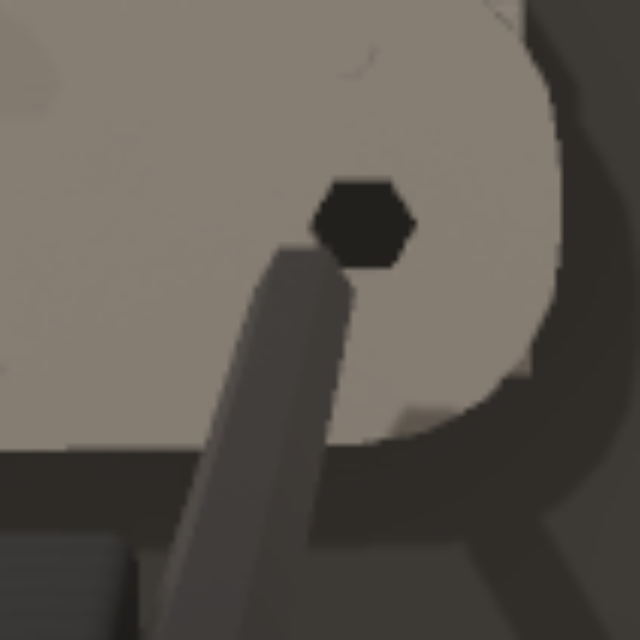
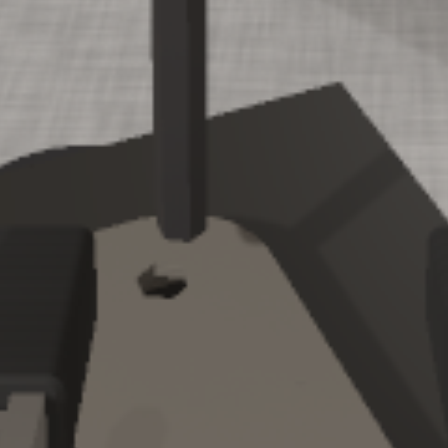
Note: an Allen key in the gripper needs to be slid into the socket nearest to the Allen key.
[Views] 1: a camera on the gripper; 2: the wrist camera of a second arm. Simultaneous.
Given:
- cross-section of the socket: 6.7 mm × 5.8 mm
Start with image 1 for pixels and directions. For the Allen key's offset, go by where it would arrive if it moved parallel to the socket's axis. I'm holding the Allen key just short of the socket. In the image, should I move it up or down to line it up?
up
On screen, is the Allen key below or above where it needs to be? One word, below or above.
below
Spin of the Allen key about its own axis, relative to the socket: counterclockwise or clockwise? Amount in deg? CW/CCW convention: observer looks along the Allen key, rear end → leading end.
1 degree clockwise
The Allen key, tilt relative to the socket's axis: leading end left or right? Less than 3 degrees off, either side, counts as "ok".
ok
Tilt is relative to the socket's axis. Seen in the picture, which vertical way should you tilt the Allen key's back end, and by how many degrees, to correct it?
Up, 4°
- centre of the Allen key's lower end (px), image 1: (304, 290)
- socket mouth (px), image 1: (363, 227)
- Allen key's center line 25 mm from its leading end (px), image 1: (272, 415)
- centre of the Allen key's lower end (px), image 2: (181, 228)
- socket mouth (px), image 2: (163, 280)
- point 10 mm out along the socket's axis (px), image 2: (156, 213)
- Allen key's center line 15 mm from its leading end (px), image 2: (180, 119)
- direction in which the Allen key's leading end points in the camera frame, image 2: [-0.01, 0.84, 0.54]
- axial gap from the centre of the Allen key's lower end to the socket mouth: 9.5 mm
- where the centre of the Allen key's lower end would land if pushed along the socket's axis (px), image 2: (188, 292)
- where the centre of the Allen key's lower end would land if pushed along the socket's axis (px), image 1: (313, 260)
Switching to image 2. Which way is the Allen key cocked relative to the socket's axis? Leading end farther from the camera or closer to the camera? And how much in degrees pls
0 degrees
